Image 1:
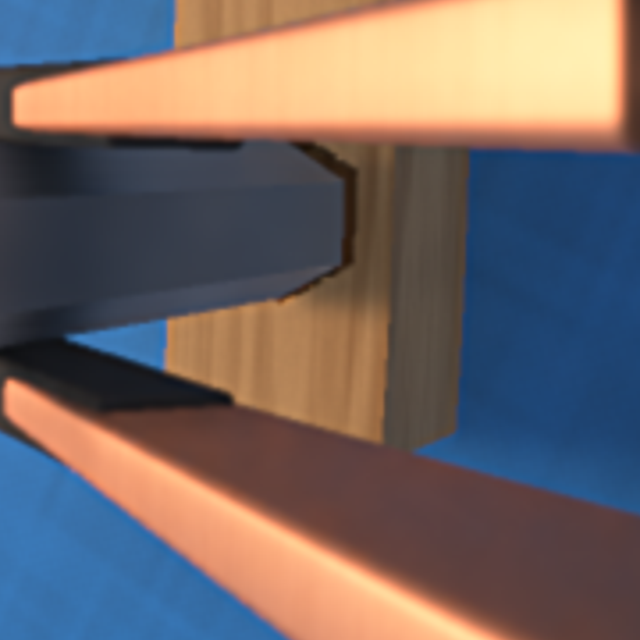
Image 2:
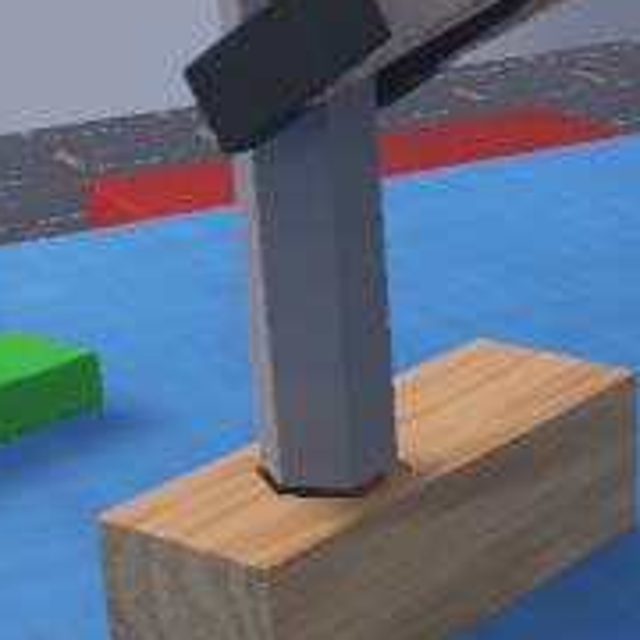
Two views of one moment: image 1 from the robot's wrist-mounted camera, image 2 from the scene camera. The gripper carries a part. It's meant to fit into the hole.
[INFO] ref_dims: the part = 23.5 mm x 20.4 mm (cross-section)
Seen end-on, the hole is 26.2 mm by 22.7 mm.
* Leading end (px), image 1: (280, 219)
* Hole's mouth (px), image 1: (284, 213)
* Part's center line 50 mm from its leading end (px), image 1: (92, 236)
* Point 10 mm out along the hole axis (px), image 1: (253, 216)
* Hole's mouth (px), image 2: (333, 469)
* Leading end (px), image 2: (329, 463)
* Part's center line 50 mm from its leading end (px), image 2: (306, 169)
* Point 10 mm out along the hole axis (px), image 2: (328, 413)
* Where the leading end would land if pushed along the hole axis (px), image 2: (329, 470)
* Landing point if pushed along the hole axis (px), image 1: (284, 219)
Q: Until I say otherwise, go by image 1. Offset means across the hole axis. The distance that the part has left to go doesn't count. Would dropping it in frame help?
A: No
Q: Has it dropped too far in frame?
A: Yes
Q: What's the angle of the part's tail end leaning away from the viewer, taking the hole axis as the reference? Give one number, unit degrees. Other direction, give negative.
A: 0
